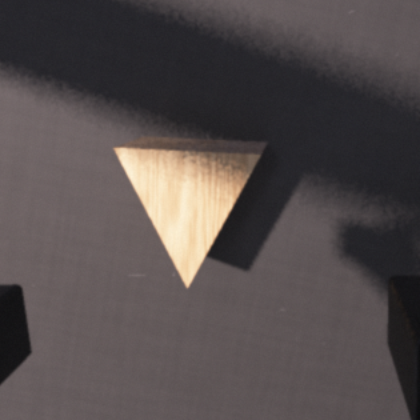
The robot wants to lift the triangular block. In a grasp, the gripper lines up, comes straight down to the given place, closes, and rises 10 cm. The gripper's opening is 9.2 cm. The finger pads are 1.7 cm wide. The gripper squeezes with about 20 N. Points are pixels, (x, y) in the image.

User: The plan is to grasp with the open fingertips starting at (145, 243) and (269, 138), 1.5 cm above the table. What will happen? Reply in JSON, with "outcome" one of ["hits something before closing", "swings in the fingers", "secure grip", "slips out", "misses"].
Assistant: {"outcome": "secure grip"}
